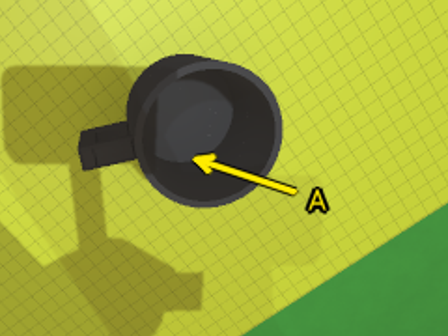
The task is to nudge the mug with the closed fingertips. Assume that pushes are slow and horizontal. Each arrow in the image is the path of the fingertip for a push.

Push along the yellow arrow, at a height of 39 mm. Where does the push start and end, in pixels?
From (294, 191) to (196, 159)

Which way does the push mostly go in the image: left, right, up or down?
left

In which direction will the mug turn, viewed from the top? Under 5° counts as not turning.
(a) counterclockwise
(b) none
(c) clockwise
c
